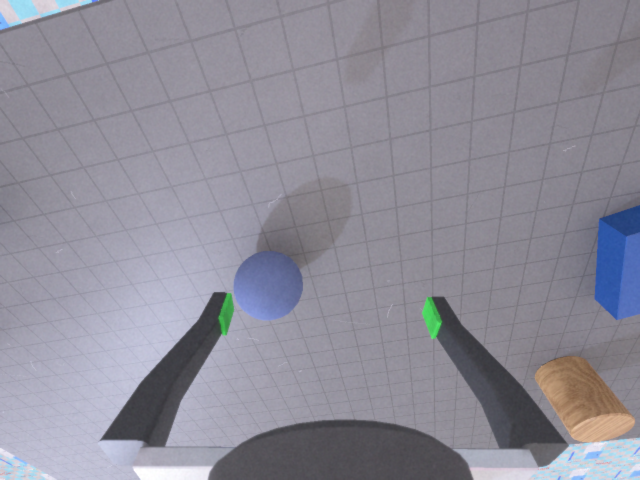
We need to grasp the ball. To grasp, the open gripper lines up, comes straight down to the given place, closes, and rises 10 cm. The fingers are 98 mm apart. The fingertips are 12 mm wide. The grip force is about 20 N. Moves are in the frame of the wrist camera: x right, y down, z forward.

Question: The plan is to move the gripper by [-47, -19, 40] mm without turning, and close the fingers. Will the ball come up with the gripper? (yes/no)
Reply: no

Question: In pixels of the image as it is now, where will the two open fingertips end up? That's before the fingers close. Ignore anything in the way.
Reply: [178, 258] and [331, 261]

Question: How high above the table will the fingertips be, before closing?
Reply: 24 mm

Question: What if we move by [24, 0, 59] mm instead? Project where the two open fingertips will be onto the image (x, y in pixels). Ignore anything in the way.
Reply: [290, 284] and [429, 287]

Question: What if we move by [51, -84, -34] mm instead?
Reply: [336, 106] and [577, 115]
